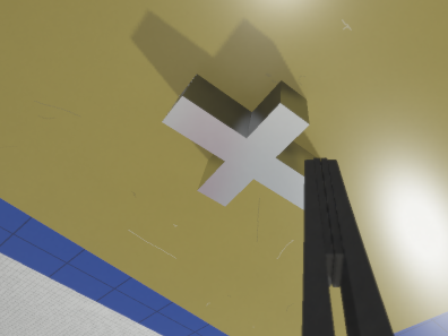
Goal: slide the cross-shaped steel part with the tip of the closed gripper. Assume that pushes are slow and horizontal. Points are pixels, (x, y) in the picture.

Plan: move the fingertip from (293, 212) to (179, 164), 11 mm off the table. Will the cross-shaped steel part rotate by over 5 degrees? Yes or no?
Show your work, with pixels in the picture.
In the picture, it goes mostly left.
The center of mass is at (252, 144).
The push's line passes below the center of mass.
Pushing left, below the center of mass, turns it clockwise.
Answer: Yes
